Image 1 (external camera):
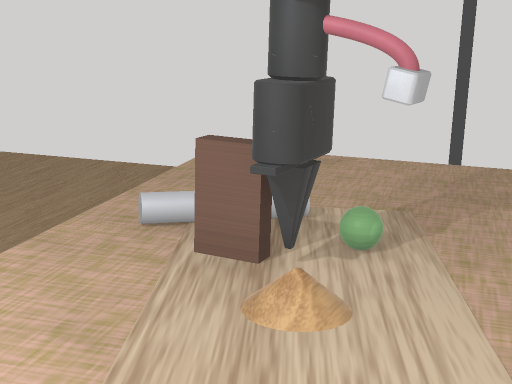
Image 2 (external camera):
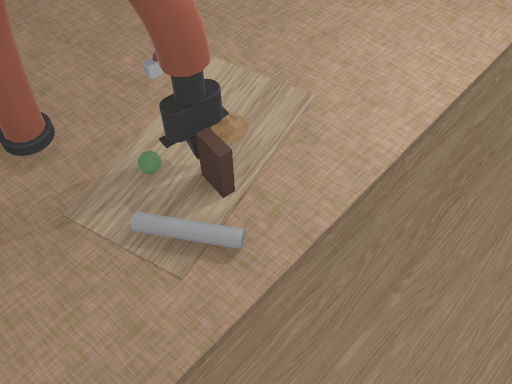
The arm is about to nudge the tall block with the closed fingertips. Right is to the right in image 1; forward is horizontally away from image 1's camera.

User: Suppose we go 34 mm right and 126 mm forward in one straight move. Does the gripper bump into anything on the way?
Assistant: Yes
